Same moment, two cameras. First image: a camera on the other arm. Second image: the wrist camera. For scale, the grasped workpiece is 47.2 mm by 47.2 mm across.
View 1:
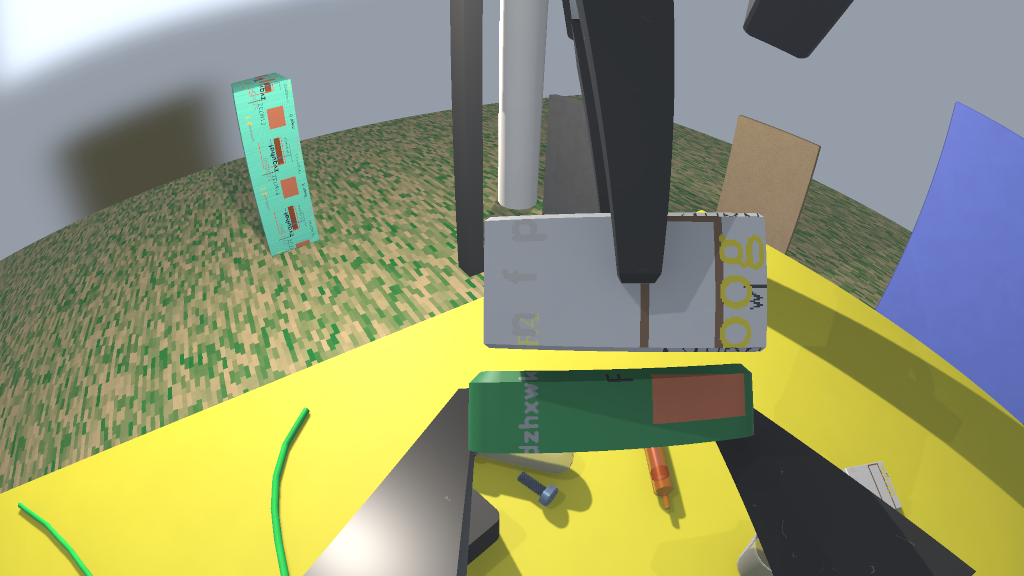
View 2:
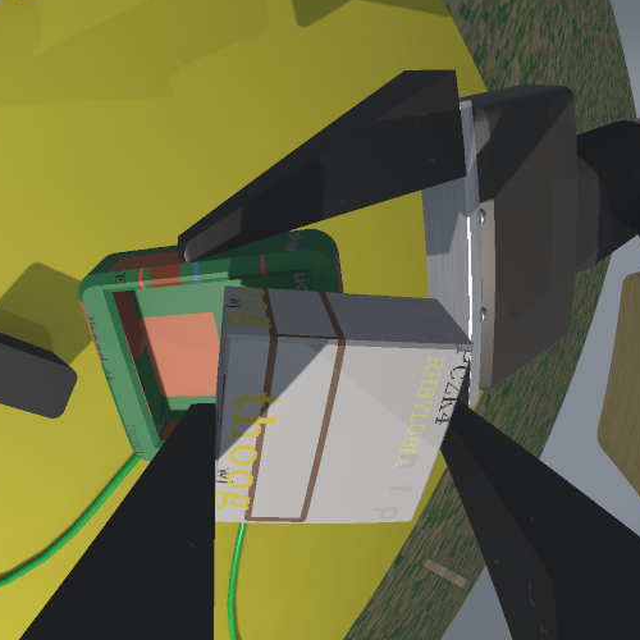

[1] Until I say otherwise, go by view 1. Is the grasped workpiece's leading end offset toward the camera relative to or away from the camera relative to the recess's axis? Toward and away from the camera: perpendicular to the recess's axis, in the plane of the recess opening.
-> toward
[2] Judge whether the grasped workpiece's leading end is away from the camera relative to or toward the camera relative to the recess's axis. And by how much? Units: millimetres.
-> toward, 24.0 mm
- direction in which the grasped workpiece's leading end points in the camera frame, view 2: [0.03, -0.38, 0.92]
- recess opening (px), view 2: (222, 371)
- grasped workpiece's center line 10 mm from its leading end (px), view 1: (625, 292)
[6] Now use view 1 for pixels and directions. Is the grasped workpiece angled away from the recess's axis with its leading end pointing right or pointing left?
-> left
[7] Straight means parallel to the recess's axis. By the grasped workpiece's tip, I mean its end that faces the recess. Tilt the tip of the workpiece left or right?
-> Right
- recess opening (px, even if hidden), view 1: (604, 376)
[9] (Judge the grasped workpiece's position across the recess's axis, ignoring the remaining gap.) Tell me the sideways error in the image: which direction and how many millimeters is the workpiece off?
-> Right, 5.2 mm
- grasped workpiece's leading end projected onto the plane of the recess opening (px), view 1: (625, 370)
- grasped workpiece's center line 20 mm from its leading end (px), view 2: (333, 438)
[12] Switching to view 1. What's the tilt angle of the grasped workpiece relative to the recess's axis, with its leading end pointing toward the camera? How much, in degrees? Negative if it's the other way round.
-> -12
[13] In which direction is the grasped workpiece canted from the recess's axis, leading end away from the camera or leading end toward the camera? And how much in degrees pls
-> away, 12 degrees
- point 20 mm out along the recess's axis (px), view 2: (203, 421)
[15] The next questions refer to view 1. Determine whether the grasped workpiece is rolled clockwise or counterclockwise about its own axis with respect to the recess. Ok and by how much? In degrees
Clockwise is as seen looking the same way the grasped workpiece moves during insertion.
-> clockwise, 16 degrees
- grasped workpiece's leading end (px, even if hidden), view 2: (318, 384)
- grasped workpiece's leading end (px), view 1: (624, 339)
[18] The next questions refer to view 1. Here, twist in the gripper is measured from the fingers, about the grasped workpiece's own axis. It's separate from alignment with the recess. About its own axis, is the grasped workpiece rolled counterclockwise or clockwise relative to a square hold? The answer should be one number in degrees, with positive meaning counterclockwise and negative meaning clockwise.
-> -4
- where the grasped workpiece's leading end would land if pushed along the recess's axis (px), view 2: (320, 368)
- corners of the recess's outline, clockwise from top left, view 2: (109, 295), (304, 275), (326, 440), (158, 443)
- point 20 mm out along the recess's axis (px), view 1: (601, 303)
